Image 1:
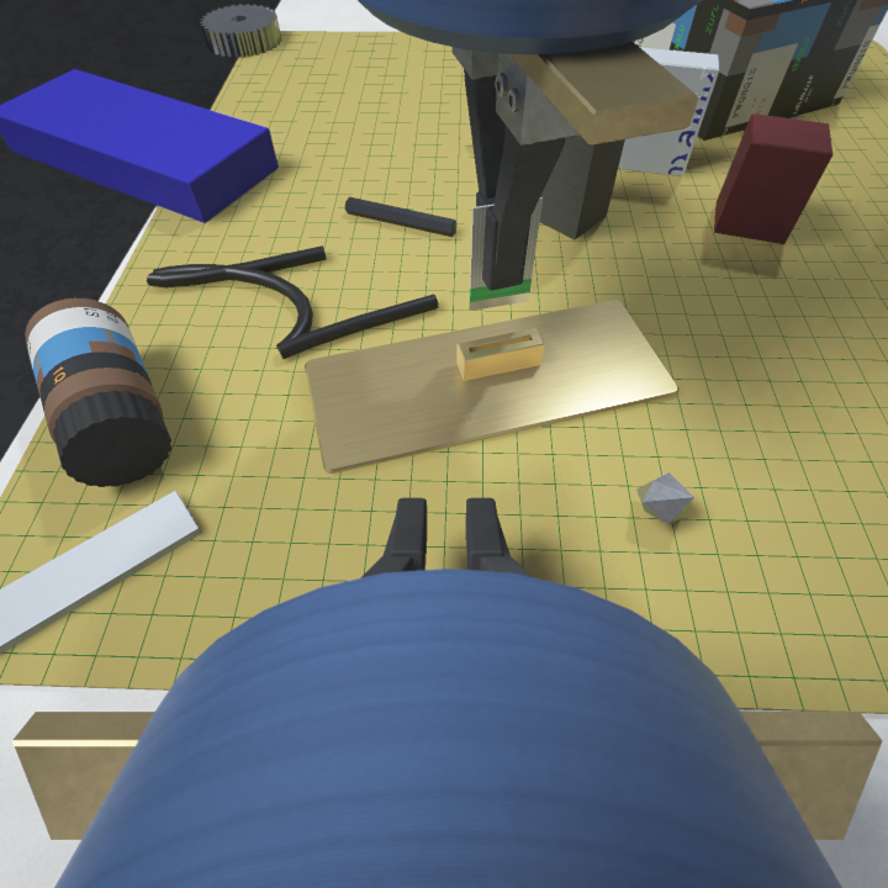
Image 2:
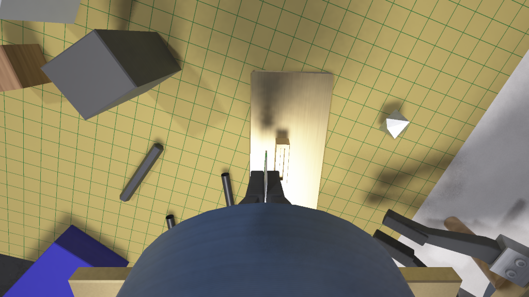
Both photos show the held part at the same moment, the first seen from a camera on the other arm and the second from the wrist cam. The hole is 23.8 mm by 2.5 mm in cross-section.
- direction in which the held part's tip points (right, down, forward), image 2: [0.00, -0.39, 0.92]

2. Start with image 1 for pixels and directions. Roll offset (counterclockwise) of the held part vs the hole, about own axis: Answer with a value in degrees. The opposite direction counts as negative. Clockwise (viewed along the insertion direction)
-2
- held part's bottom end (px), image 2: (265, 166)
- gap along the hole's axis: 7.7 mm
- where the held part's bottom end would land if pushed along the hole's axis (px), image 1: (497, 321)
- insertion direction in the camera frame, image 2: [0.00, -0.39, 0.92]
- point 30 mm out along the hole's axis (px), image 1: (507, 275)
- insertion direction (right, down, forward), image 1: [0.00, 0.58, 0.82]
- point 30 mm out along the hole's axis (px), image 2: (284, 188)

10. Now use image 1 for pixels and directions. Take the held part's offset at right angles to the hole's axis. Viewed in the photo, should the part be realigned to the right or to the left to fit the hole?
Right

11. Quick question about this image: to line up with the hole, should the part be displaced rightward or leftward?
It should be displaced rightward.
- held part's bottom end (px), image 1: (498, 305)
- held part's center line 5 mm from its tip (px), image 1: (499, 294)
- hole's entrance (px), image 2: (281, 164)
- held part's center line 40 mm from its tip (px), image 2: (265, 201)
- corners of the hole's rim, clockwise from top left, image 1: (468, 347), (530, 334), (532, 339), (470, 351)
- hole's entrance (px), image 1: (501, 343)
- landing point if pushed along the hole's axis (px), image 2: (265, 161)

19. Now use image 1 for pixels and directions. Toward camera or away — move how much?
11.5 mm toward the camera.

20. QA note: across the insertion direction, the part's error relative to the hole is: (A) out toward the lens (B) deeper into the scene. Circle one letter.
B

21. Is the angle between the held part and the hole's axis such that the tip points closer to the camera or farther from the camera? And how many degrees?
0°
